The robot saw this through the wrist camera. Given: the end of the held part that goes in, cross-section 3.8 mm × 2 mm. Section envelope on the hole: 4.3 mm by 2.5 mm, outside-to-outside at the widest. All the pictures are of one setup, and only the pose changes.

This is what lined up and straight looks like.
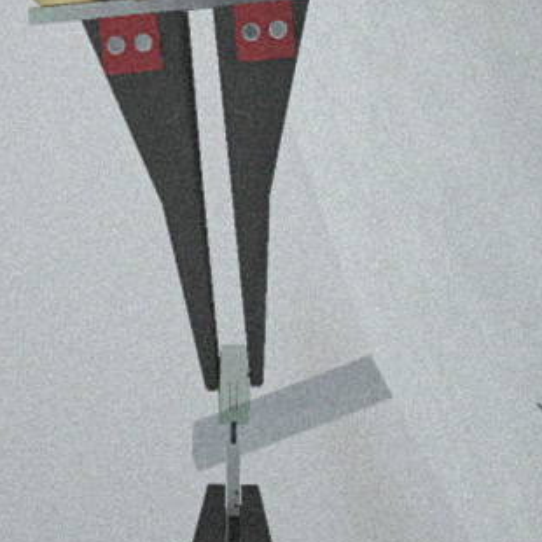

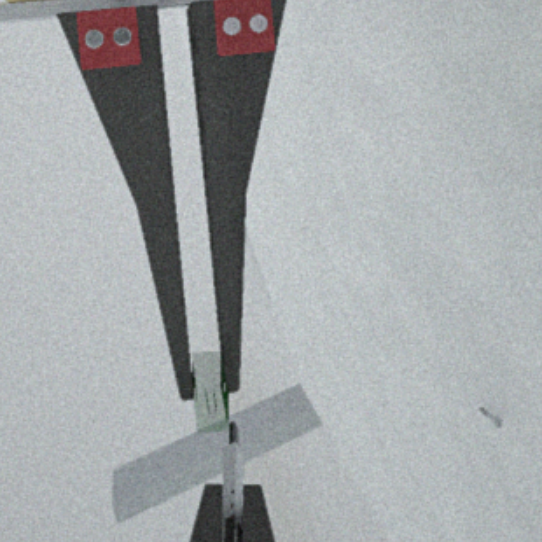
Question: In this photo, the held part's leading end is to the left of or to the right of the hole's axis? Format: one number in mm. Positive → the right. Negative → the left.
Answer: 5.2
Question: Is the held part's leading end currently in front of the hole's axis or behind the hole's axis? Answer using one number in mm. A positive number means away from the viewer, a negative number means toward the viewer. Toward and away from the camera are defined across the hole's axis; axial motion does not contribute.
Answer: 2.8
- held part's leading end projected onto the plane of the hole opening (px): [231, 417]
